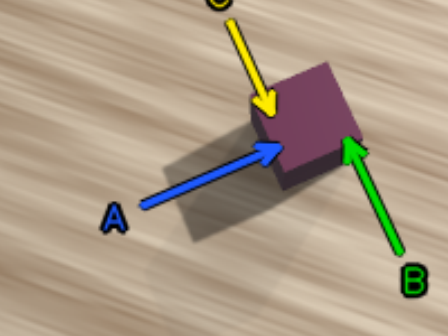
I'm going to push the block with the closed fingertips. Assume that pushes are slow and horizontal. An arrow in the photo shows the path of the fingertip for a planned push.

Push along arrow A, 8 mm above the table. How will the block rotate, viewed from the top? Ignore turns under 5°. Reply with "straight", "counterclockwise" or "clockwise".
straight

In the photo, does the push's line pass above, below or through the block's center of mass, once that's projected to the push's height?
Through it

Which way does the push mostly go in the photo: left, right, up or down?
right

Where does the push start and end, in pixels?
From (143, 205) to (277, 147)
